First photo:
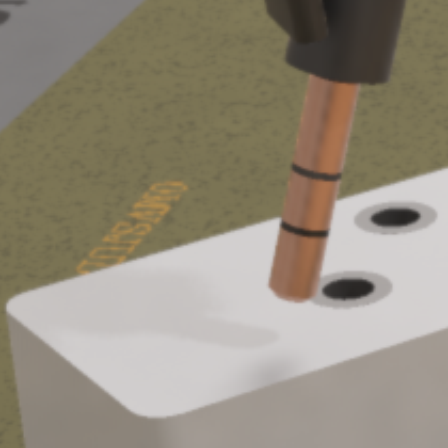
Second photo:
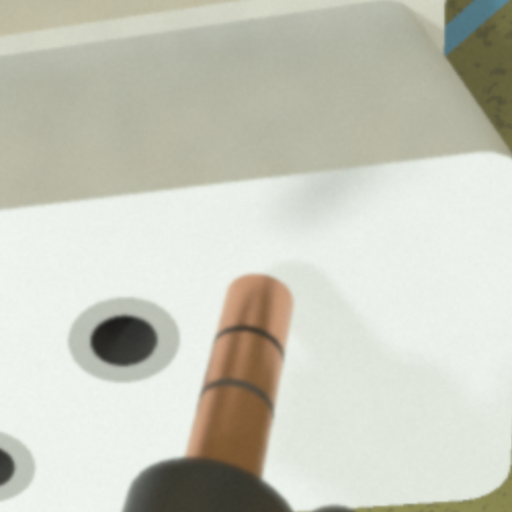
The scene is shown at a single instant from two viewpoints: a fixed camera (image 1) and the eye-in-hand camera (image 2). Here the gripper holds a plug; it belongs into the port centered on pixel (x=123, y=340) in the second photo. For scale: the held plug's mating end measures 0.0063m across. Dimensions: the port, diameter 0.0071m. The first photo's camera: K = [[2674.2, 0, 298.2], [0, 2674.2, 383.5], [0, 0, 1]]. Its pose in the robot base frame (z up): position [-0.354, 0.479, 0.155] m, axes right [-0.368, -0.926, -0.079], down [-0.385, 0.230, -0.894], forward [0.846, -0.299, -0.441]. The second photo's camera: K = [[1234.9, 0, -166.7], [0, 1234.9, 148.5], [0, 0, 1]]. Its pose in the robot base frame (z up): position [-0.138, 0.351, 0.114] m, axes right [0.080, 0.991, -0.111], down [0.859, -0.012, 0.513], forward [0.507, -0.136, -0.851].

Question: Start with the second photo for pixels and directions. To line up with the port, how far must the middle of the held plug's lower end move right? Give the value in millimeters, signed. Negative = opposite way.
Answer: -14.2

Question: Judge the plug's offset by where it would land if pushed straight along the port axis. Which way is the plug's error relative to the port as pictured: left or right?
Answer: Right

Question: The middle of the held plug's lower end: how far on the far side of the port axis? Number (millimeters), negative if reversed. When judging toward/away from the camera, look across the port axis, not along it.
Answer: -8.1

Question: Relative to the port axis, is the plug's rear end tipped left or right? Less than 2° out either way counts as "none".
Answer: left

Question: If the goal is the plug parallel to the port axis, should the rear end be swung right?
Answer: yes
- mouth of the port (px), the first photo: (348, 289)
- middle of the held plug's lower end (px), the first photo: (290, 296)
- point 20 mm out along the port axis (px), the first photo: (337, 149)
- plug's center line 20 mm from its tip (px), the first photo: (321, 146)
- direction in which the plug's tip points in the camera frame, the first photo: [-0.19, 0.93, 0.32]
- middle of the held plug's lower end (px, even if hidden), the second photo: (260, 294)
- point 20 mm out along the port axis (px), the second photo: (142, 478)
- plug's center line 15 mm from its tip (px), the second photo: (238, 395)
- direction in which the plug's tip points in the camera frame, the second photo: [0.40, -0.50, 0.77]
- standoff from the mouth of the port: 6.2 mm
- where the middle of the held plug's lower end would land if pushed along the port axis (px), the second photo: (249, 256)
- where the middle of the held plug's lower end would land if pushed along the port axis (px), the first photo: (294, 340)
